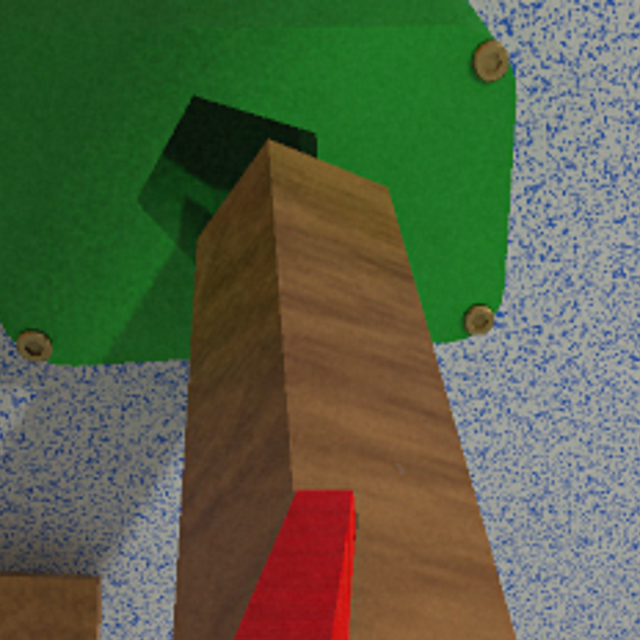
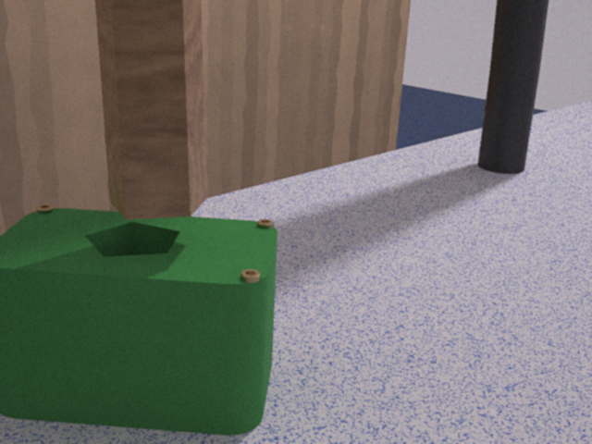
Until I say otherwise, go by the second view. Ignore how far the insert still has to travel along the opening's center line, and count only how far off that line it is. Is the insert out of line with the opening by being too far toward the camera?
Yes

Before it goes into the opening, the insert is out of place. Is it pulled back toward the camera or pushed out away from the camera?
Pulled back

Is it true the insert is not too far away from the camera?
Yes

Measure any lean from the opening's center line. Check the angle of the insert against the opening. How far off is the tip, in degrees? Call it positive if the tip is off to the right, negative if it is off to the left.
+2°

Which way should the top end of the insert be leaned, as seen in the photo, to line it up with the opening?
Right

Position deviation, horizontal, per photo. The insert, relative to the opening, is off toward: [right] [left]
Right

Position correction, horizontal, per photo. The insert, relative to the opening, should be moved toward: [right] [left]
Left

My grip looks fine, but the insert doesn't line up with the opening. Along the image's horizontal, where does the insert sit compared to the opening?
To the right of it.

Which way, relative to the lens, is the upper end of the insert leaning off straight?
Away from the lens

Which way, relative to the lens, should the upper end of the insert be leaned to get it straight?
Toward the lens

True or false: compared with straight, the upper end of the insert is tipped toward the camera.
False
